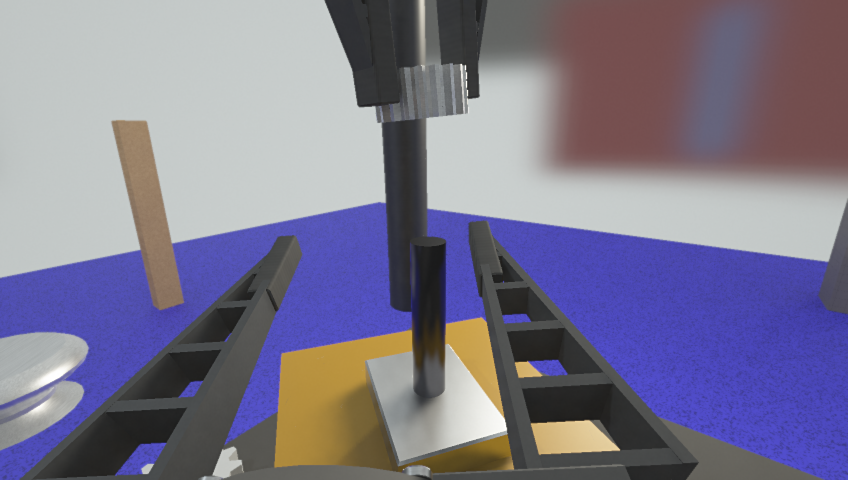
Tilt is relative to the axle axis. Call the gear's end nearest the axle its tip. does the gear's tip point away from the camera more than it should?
yes

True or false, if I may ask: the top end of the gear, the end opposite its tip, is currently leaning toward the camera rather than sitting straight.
True

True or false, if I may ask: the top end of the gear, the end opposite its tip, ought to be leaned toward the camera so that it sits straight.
False

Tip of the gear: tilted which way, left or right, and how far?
5° to the right

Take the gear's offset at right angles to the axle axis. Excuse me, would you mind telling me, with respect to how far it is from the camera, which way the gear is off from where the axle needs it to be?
Too near the camera

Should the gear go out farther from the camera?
Yes

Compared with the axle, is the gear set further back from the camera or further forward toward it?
Further forward

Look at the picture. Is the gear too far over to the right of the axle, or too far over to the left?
left

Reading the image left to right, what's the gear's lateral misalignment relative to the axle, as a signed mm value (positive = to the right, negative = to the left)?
-1.5 mm
